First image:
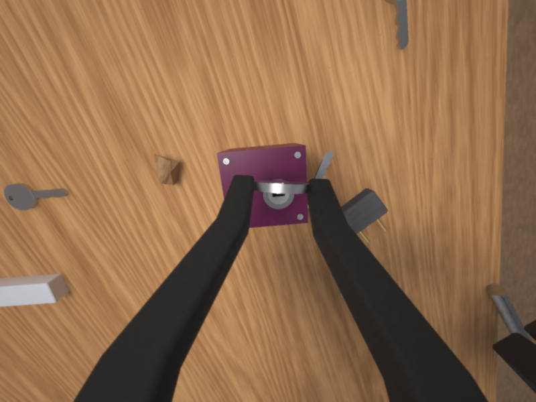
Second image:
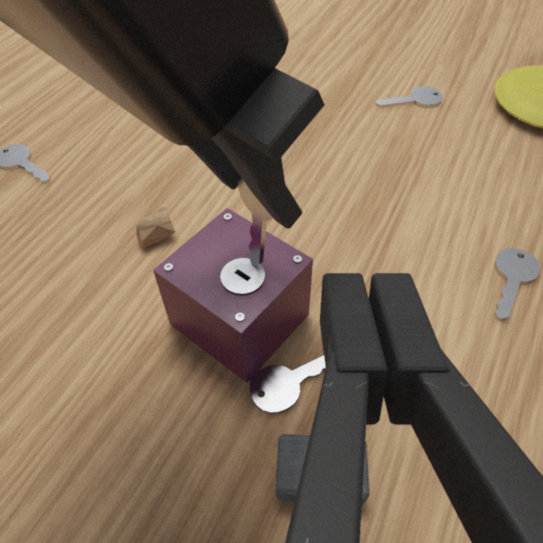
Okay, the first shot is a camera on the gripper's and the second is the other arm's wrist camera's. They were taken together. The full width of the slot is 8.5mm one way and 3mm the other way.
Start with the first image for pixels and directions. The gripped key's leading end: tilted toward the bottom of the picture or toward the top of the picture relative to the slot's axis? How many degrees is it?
9° down
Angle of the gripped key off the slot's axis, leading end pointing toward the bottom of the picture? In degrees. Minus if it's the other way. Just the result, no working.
+9
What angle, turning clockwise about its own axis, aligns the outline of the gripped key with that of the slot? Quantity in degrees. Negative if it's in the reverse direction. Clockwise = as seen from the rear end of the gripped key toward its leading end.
-8
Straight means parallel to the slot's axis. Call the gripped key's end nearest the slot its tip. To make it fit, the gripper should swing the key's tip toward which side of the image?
Left
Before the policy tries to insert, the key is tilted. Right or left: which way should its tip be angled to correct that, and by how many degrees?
Left, 2 degrees
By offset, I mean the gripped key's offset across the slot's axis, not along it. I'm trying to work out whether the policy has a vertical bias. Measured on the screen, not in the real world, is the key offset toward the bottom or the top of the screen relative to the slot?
Top
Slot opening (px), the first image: (278, 194)
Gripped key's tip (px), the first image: (277, 181)
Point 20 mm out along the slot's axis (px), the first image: (280, 203)
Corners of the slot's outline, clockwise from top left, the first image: (272, 192), (284, 191), (285, 195), (272, 197)
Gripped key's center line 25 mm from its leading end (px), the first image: (279, 183)
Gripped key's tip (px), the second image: (254, 263)
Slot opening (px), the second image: (242, 275)
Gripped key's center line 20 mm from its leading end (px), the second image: (257, 231)
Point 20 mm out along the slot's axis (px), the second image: (240, 247)
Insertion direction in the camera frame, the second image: [0.02, 0.63, 0.78]
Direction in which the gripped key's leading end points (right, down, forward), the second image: [-0.07, 0.72, 0.69]
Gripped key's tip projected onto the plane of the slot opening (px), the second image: (254, 263)
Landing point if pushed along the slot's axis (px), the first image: (277, 181)
